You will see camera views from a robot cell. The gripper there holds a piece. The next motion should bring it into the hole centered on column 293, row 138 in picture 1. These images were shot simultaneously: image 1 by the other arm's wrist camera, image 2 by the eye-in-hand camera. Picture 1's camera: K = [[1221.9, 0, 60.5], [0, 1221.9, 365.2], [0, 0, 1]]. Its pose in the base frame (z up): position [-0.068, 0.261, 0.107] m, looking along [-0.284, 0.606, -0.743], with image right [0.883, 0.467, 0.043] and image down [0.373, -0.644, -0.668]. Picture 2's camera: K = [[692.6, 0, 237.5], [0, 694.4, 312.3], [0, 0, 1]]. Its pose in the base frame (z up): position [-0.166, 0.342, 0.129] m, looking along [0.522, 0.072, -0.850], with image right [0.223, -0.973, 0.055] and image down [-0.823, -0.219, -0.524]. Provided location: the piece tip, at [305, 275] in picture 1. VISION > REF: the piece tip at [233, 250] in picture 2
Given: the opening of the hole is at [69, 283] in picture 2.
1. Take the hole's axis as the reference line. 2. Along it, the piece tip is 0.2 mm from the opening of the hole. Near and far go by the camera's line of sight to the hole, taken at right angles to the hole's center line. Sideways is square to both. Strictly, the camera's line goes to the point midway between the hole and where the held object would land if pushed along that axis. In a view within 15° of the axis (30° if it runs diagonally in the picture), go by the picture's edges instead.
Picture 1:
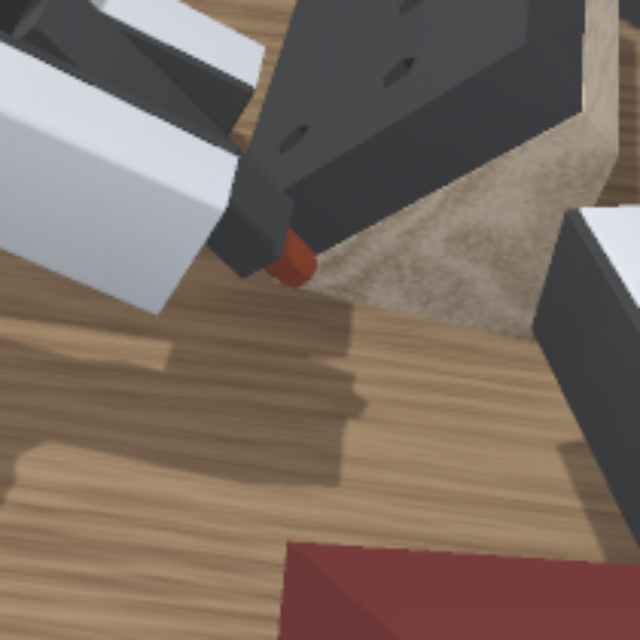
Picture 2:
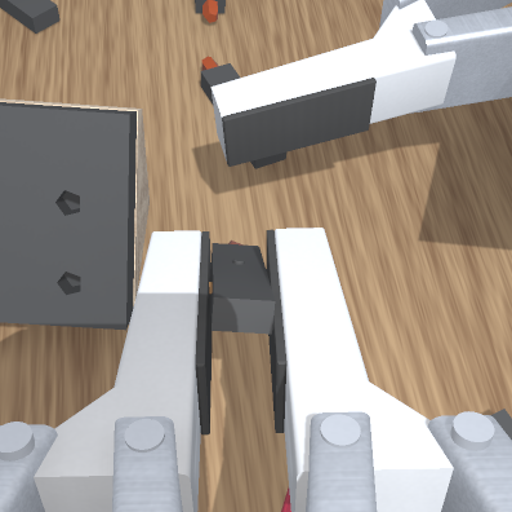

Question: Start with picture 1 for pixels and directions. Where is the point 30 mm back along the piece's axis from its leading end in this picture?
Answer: [99, 79]
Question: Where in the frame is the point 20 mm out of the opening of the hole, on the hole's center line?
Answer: [185, 26]
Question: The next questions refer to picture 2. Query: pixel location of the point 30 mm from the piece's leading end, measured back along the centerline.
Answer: [240, 297]
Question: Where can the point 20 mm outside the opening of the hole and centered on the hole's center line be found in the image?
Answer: [43, 317]
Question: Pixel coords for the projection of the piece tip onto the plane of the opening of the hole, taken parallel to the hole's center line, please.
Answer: [233, 249]
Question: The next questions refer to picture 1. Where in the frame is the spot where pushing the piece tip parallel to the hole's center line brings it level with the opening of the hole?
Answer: [306, 276]
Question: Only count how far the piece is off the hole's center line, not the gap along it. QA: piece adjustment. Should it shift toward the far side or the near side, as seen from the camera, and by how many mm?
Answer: Far side, 31.9 mm
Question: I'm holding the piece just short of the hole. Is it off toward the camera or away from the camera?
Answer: It's off toward the camera.
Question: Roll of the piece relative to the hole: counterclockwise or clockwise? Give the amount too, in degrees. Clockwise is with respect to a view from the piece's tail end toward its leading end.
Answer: Clockwise, 1°
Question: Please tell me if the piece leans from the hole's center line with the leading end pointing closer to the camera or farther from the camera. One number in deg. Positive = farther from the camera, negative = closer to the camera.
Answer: 2
